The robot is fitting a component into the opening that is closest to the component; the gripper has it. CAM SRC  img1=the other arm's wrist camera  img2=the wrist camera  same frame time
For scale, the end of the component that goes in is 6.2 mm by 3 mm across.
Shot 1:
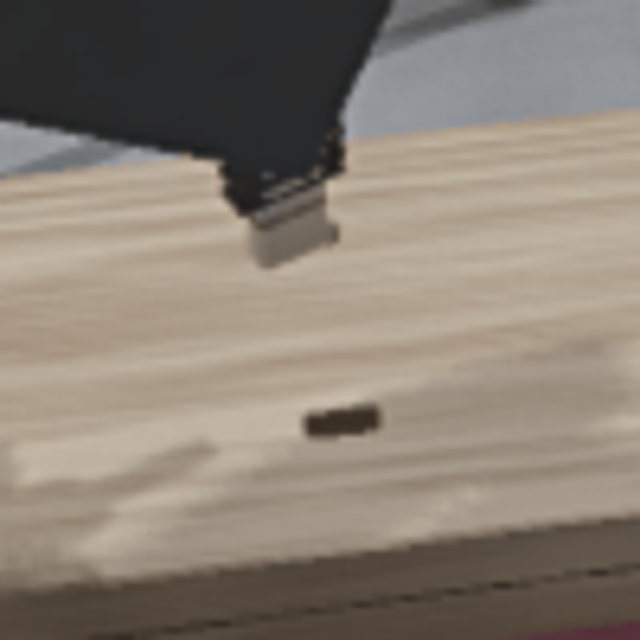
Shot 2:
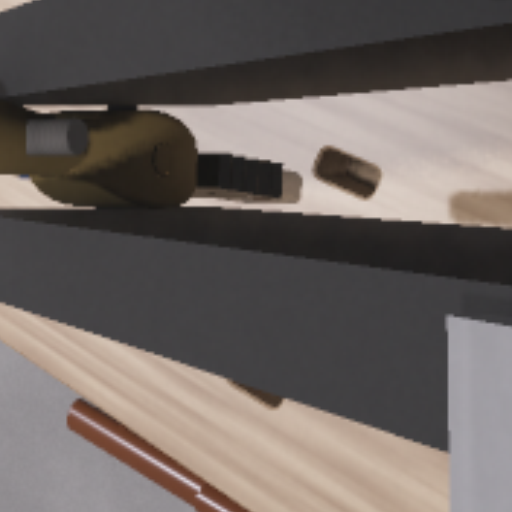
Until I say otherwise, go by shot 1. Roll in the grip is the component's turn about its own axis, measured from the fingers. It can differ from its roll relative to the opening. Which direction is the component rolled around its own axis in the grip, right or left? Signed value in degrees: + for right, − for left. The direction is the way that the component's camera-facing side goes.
0
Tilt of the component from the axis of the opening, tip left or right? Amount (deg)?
0 degrees
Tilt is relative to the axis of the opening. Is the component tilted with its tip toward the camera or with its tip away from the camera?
It's tilted 5° with its tip away from the camera.
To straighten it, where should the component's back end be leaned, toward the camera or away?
It should be leaned away from the camera.
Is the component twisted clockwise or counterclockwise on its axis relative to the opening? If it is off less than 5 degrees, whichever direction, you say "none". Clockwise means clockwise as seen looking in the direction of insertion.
counterclockwise
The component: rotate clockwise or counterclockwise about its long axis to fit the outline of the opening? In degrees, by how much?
23 degrees clockwise
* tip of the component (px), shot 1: (288, 247)
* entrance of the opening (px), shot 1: (341, 420)
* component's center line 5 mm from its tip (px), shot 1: (285, 200)
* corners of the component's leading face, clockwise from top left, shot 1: (244, 251), (313, 220), (333, 243), (264, 274)
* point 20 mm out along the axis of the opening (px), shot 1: (330, 230)
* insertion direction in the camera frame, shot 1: [-0.01, 0.69, 0.72]
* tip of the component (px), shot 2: (270, 187)
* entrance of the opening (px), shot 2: (346, 172)
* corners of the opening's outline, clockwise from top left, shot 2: (324, 145), (382, 170), (369, 200), (312, 174)
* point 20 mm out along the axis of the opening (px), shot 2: (233, 167)
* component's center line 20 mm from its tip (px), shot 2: (147, 165)
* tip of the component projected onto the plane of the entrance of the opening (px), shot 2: (373, 190)
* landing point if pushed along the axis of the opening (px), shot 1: (301, 420)
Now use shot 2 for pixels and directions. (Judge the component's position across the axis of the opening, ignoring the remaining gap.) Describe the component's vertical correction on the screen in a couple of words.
Move it up
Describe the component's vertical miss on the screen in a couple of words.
Too far down
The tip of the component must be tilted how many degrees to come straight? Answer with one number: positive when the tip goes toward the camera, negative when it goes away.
+2°
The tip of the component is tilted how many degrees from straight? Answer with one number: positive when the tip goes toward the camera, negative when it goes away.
-2°
